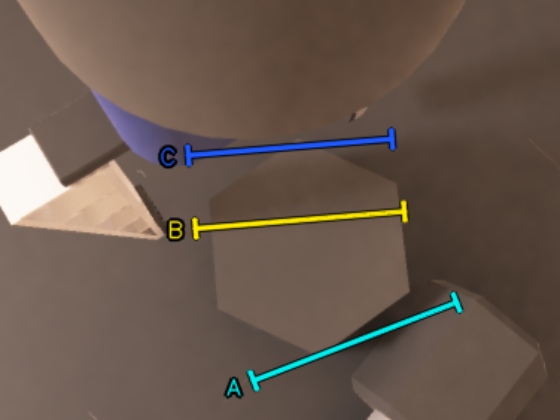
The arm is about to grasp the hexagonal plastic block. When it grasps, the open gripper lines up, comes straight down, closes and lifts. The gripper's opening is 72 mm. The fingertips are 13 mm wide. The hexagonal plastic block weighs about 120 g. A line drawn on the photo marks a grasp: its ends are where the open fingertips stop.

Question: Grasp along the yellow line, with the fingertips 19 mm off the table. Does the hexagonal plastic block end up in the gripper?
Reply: Yes
